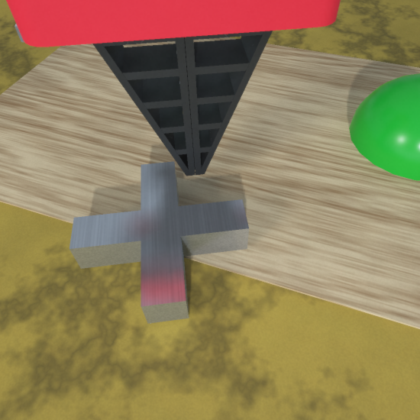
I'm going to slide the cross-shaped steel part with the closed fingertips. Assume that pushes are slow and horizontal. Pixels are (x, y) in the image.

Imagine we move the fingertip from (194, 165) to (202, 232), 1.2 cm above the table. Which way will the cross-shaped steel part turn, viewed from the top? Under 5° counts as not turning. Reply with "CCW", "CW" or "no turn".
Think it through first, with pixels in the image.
In the image, it goes mostly down.
The center of mass is at (162, 233). Projected to the push's height, it's at (161, 228).
The push's line passes right of the center of mass.
Pushing down, right of the center of mass, turns it clockwise.
Answer: CW
